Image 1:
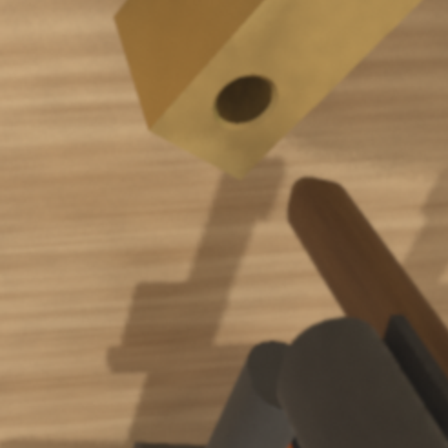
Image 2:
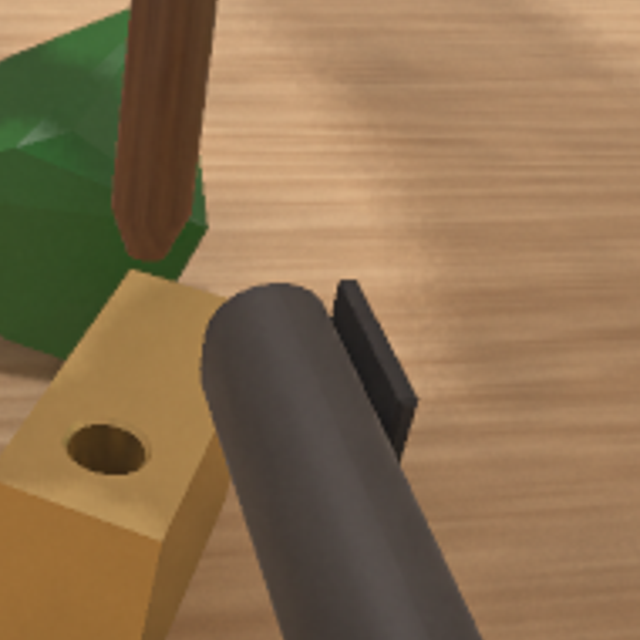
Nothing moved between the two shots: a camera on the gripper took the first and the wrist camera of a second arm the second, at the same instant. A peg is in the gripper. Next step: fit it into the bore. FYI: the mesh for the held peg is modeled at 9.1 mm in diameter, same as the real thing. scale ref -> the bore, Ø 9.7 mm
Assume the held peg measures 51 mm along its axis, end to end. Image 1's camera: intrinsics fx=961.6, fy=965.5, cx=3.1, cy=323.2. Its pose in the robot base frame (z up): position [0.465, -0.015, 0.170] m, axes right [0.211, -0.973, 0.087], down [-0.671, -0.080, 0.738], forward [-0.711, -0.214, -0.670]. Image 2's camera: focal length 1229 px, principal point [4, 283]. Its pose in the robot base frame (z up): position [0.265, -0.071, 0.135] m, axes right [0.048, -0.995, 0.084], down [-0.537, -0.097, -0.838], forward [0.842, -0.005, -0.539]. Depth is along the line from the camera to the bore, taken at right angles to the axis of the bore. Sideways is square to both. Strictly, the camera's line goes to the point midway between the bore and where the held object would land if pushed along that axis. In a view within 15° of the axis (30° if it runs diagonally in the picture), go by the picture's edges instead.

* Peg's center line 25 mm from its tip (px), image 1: [370, 286]
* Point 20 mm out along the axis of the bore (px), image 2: [130, 311]
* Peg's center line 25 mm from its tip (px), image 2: [170, 35]
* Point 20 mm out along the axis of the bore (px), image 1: [278, 178]
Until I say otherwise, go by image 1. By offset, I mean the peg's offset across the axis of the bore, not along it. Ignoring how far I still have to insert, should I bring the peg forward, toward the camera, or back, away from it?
I should bring it back.
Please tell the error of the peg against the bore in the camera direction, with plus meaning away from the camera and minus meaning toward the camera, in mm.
-1.5 mm
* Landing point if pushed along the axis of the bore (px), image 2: [115, 430]
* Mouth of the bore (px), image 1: [245, 102]
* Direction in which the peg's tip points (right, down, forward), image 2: [-0.06, 0.92, 0.39]
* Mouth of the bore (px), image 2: [107, 444]
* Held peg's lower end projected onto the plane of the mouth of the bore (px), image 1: [258, 88]
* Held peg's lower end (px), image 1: [304, 189]
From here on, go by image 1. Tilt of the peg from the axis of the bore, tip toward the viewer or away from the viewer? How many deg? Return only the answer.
Away, 9 degrees
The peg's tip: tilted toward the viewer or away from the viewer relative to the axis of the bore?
Away
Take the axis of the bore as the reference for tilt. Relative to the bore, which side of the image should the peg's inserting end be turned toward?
Right
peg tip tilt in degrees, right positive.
-5
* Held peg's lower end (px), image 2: [146, 253]
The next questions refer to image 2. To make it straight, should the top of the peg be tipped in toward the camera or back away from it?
It should be tipped 10 degrees in toward the camera.
